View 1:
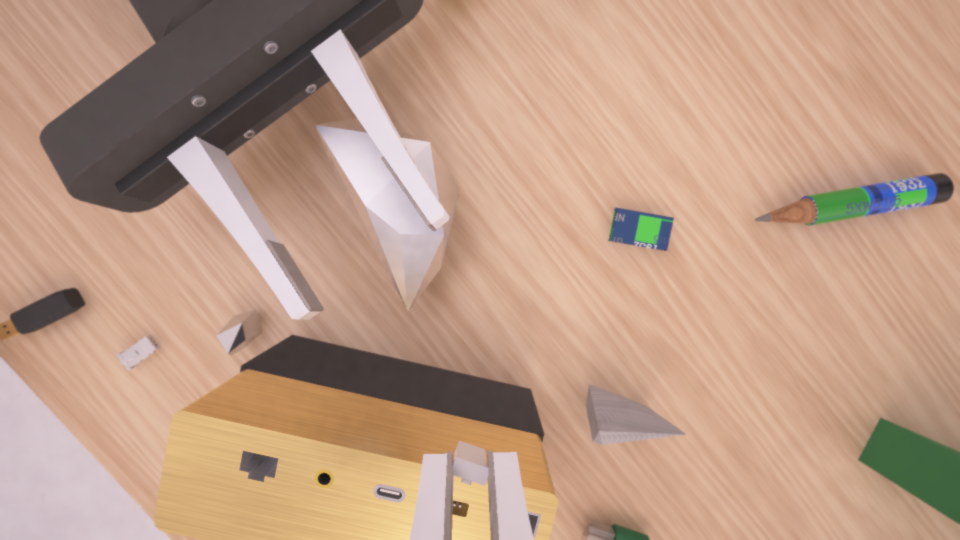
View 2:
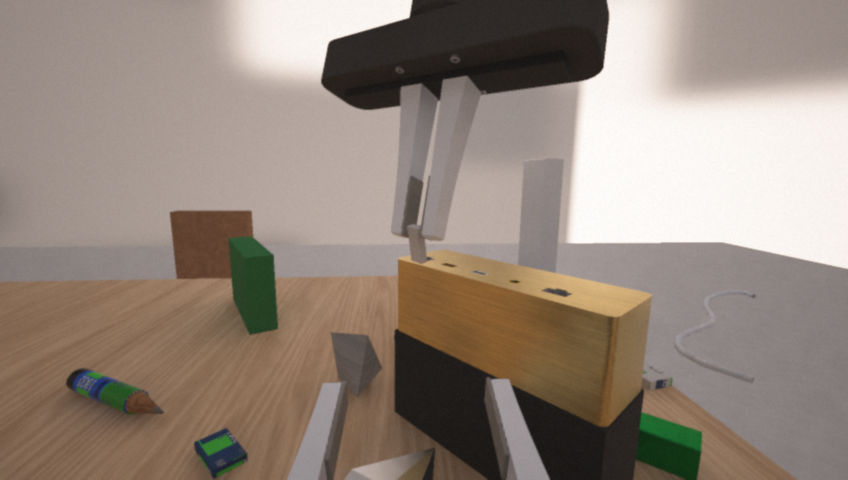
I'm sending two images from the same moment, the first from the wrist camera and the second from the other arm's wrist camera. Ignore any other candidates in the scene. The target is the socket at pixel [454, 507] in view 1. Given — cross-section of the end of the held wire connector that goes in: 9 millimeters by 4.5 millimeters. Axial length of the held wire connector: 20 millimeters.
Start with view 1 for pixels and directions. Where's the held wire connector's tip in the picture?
(469, 451)
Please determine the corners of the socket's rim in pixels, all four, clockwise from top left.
(442, 497), (469, 503), (466, 517), (438, 511)
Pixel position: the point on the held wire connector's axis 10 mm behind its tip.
(470, 461)
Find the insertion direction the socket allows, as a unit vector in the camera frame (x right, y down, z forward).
[0.00, -0.10, 1.00]
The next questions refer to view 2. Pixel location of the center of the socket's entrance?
(449, 265)
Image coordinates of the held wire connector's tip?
(419, 261)
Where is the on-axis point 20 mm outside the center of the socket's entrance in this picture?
(449, 231)
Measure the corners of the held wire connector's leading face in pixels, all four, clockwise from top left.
(411, 260), (417, 258), (427, 261), (421, 264)
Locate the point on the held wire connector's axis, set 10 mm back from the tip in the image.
(417, 243)
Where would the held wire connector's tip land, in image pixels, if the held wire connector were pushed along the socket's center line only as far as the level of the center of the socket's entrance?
(419, 271)
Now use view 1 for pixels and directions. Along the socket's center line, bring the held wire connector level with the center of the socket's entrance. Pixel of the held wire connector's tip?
(470, 443)
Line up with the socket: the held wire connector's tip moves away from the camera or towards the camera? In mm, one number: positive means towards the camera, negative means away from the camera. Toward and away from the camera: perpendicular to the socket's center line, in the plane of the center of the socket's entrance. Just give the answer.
-23.1
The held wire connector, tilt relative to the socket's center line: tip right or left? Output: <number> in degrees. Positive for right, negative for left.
-1
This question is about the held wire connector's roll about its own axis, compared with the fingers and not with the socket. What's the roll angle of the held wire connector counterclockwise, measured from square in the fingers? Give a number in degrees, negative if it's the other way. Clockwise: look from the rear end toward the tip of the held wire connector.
-19
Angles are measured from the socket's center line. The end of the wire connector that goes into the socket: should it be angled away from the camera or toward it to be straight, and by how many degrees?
Toward the camera, 10°
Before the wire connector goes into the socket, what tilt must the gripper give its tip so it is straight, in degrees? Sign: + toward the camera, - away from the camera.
+10°
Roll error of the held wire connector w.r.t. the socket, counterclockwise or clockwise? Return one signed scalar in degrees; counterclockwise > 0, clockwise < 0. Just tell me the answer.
-5
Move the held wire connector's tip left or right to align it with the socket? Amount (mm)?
3.8 mm left
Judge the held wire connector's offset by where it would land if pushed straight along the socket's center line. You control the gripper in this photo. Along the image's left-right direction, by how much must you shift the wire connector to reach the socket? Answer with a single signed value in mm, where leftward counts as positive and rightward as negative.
+3.8 mm
